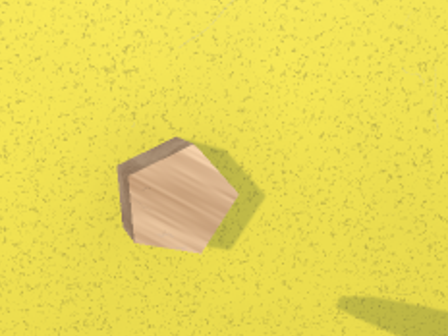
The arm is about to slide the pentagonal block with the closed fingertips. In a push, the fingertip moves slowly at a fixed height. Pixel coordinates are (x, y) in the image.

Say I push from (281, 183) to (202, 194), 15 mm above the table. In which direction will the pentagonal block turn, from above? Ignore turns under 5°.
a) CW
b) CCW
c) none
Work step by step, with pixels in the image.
In the image, it goes mostly left.
The center of mass is at (170, 196).
The push's line passes through the center of mass.
Pushing left, through the center of mass, slides it with almost no turn.
Answer: c
